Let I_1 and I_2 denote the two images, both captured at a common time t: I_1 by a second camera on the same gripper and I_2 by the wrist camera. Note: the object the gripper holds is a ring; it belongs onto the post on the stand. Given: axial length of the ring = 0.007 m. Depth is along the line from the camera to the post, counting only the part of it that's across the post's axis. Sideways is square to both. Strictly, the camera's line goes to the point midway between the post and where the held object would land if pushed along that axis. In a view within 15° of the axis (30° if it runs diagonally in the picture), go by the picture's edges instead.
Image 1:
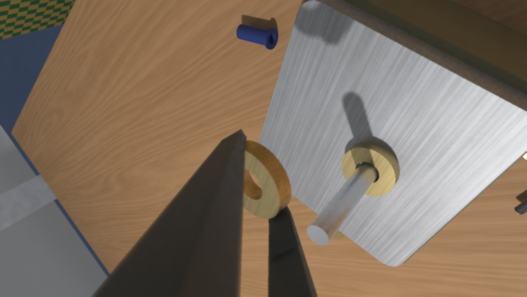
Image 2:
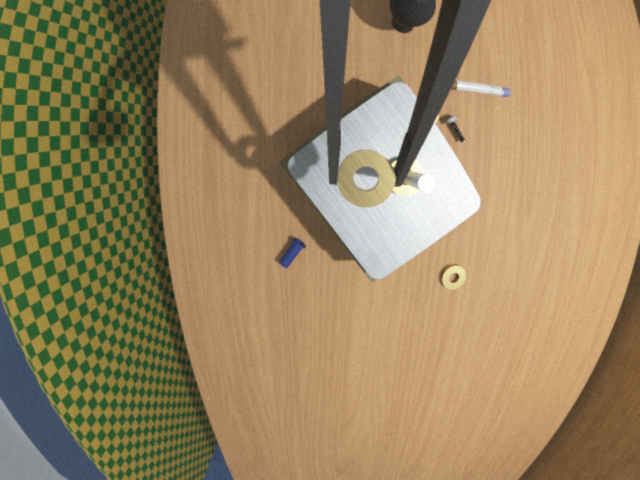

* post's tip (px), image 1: [317, 235]
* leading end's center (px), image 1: [261, 175]
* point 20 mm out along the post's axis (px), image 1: [292, 267]
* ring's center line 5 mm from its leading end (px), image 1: [252, 182]
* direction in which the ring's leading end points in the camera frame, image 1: [0.67, -0.44, 0.59]
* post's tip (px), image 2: [427, 183]
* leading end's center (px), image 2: [365, 177]
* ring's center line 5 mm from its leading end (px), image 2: [366, 178]
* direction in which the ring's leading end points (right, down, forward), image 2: [0.10, -0.36, 0.93]
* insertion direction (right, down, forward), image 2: [0.05, -0.28, 0.96]
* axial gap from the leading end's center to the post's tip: 13 mm
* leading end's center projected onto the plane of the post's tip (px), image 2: [363, 175]
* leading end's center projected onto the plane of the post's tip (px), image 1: [281, 158]
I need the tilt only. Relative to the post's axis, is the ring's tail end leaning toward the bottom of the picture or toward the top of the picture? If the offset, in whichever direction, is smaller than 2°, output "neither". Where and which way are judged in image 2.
down
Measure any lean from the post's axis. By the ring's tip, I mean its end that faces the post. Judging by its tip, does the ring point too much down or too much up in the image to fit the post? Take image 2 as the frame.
up
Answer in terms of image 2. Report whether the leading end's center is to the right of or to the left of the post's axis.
left
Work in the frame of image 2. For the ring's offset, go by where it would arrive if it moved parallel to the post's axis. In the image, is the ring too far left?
Yes
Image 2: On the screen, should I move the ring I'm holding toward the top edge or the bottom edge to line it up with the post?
bottom
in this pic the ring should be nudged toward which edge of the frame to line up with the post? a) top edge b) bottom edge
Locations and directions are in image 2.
b
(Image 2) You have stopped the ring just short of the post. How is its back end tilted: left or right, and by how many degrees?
Left, 3°
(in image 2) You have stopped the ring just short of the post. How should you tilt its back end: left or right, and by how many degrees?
Right, 3°
